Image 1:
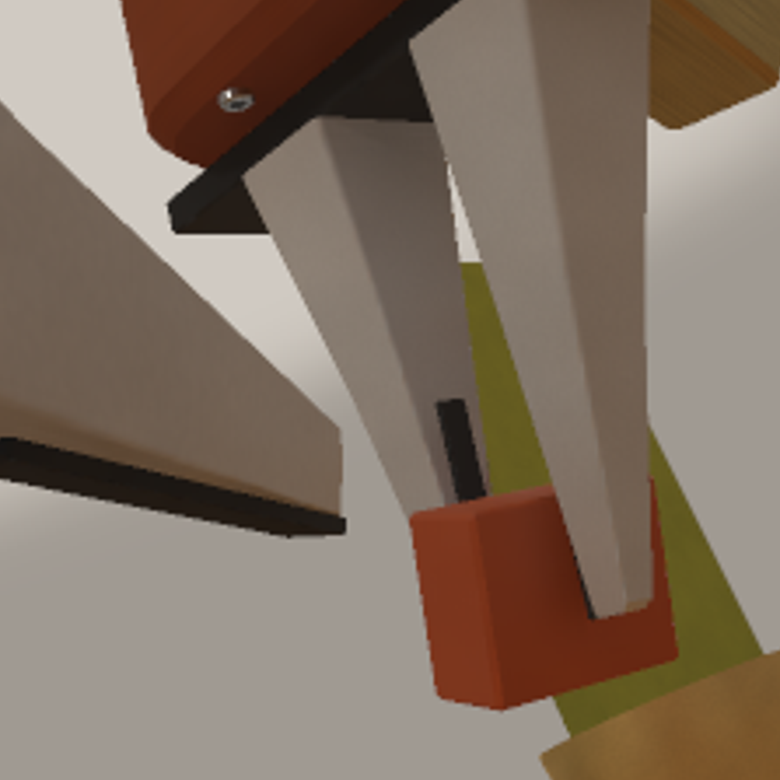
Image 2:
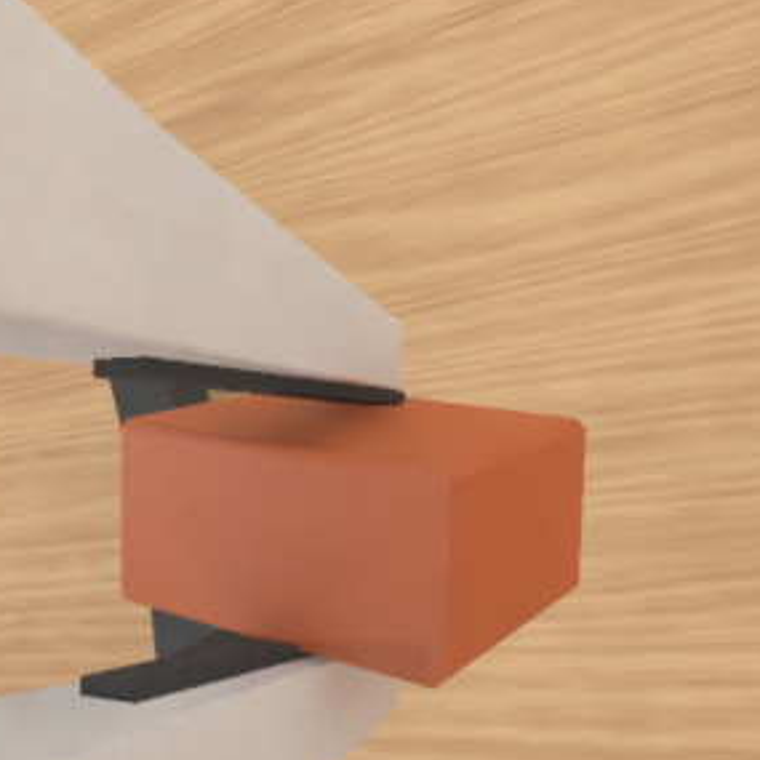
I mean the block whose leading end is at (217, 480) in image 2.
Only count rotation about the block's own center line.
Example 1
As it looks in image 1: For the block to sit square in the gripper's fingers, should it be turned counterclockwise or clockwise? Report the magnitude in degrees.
Counterclockwise, 11°

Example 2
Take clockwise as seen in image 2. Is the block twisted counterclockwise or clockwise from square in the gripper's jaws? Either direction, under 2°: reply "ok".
Counterclockwise
